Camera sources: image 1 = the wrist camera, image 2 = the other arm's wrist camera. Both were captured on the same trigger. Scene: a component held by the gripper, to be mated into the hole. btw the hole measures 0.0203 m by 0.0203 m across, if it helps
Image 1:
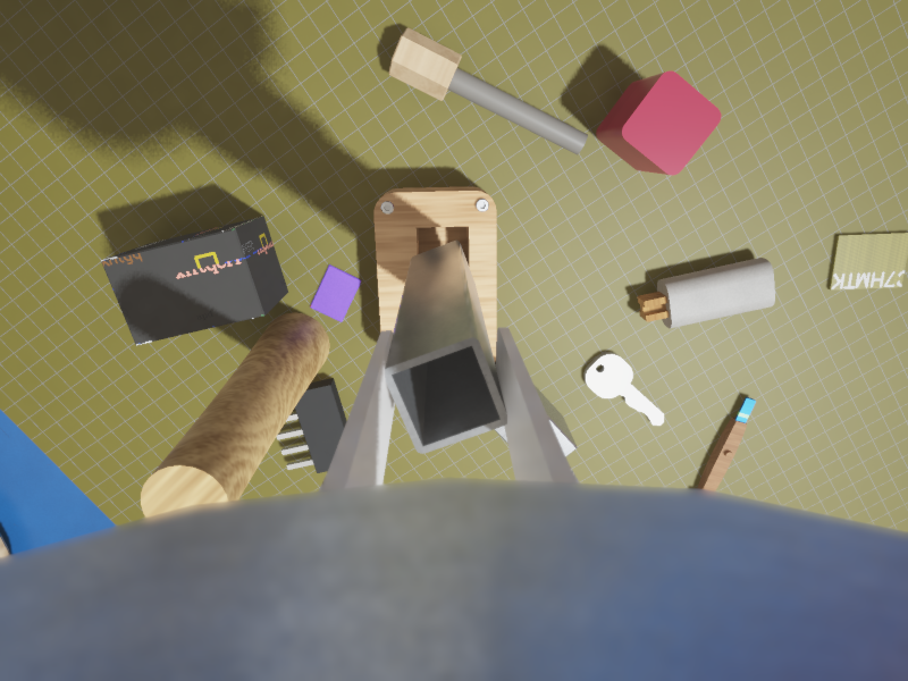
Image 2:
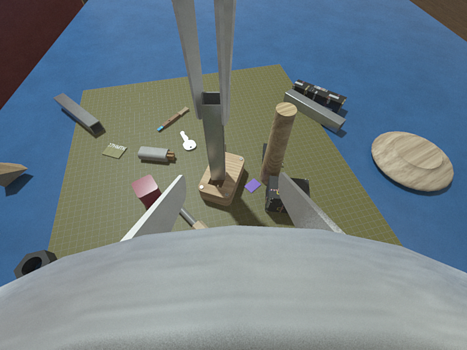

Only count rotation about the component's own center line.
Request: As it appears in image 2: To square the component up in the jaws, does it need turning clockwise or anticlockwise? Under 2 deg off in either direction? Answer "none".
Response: Clockwise
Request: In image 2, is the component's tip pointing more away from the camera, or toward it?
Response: Away
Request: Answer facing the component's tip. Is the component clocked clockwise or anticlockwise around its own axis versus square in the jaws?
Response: Clockwise
